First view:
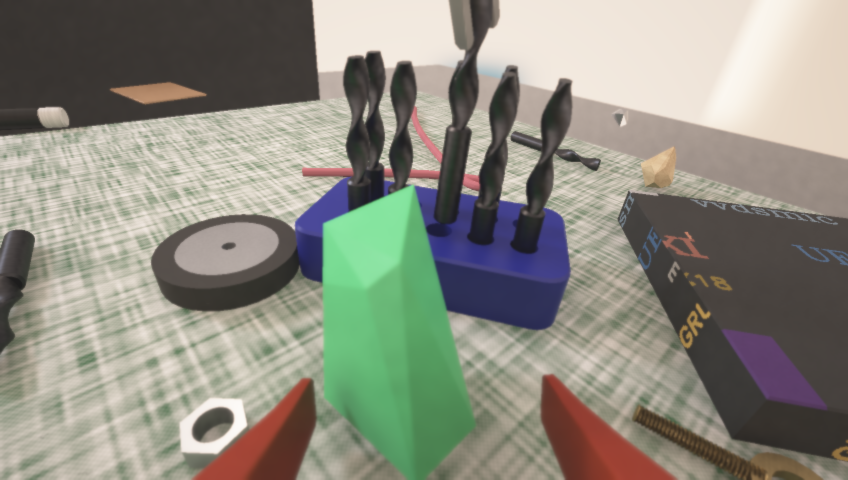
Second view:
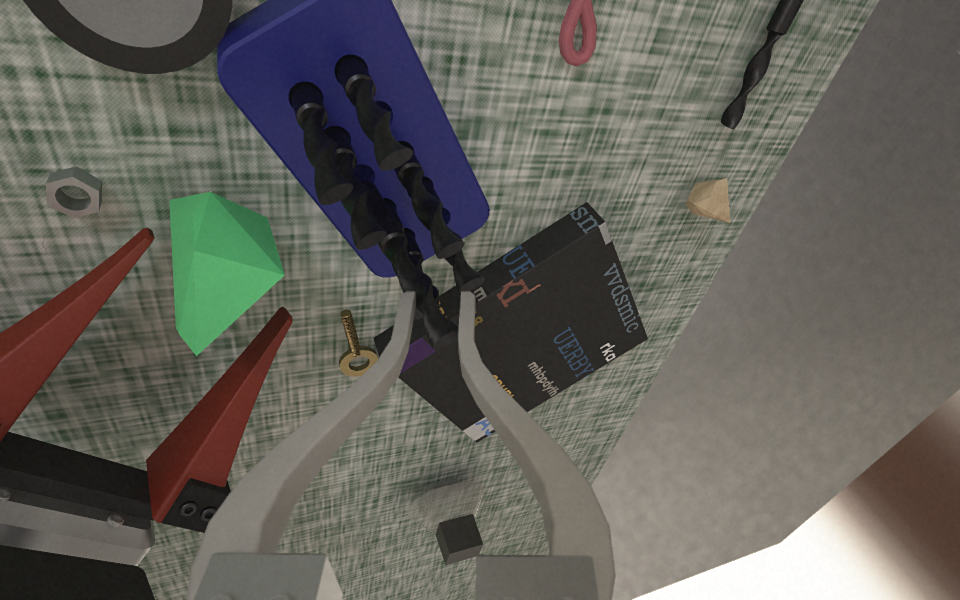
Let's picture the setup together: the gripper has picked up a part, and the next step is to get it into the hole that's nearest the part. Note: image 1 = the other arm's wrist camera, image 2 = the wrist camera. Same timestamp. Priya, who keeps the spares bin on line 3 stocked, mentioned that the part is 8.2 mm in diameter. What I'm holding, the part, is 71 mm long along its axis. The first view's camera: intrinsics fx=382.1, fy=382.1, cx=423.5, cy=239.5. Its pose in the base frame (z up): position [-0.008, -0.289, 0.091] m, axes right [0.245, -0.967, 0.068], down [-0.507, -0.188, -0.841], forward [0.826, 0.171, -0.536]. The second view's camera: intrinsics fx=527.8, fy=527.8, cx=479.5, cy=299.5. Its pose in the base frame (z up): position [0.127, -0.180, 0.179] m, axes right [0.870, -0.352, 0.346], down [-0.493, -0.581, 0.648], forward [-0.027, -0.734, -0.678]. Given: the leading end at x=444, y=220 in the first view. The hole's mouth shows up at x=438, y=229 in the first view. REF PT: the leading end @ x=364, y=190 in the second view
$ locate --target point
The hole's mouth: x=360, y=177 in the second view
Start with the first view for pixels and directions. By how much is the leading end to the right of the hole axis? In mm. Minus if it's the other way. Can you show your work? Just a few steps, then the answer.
Leading end at x=444, y=220, hole at x=438, y=229
Gap along the axis ≈ 4.9 mm
Pushed straight in, it lands at x=443, y=232
Its miss has a component of 4.8 px to the right
Scale that way ≈ 2.8 px/mm
Offset = 4.8 / 2.8 = 1.7 mm
Answer: 1.7

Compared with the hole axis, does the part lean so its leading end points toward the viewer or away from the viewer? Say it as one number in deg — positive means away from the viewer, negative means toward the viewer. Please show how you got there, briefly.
If it were straight, the part would be seen about 61° from end-on
It's seen about 65° from end-on
Its tail end leans 65 - 61 = 4° away from the viewer, so its leading end points toward the viewer
Answer: -4

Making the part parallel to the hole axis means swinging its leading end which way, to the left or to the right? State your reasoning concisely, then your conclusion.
Leading end at x=444, y=220
50 mm back along its center line: x=469, y=63
If it were straight, that would be at x=462, y=64
The difference has a component of 7.4 px to the right
At about 3.55 px/mm, that's 7.4 / 3.55 = 2.1 mm
Its tail end leans asin(2.1 / 50) = 2° that way, so its leading end points to the left
Answer: right

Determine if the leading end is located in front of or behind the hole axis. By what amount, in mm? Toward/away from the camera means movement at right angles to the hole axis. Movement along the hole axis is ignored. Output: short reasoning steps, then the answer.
The first view: leading end at x=444, y=220, hole at x=438, y=229
The second view: leading end at x=364, y=190, hole at x=360, y=177
Let g be the gap along the axis, d the offset away from the first view's camera, and s the offset to the right in the first view
s ≈ 1.7 mm
In the first view it looks 3.6 mm out along the axis: 0.86 g + 0.51 d = 3.6
In the second view it looks -0.5 mm across the axis (right is positive): 0.94 d + 0.35 s = -0.5
Solving: g = 4.9 mm, d = -1.2 mm
Answer: in front, 1.2 mm
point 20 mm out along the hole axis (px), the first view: x=444, y=178
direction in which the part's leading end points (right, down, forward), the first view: [-0.12, 0.87, 0.48]
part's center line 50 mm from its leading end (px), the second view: x=416, y=284
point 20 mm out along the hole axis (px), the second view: x=373, y=210
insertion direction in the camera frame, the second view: [-0.35, -0.65, 0.68]
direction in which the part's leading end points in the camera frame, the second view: [-0.42, -0.63, 0.66]
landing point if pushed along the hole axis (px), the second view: x=361, y=183

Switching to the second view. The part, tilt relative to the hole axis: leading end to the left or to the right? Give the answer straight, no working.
left
